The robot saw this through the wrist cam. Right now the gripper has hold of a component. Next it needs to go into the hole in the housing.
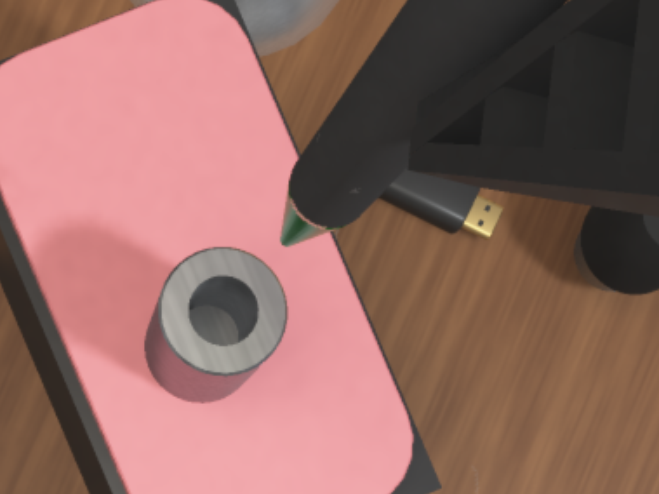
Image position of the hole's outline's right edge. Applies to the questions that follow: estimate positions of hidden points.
x=258, y=311
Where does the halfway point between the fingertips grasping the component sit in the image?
x=460, y=57
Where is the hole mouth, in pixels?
x=223, y=310
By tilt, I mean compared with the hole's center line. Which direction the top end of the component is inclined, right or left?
It is inclined to the right.
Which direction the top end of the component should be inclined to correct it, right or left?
It should be inclined to the left.
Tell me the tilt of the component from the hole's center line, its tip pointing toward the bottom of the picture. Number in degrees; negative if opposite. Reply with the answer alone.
0
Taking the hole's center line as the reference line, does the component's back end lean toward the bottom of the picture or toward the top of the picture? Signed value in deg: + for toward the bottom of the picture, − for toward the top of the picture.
0
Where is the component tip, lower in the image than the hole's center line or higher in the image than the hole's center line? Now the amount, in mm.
3 mm higher
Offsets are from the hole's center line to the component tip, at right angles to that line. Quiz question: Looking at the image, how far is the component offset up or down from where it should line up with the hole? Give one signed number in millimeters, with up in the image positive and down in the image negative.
+3 mm
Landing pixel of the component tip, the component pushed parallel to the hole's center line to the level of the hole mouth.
x=254, y=287
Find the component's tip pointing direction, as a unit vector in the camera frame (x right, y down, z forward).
[-0.10, 0.04, 0.99]
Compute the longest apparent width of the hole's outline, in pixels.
71
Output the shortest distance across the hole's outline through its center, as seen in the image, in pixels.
69
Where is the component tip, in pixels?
x=286, y=239
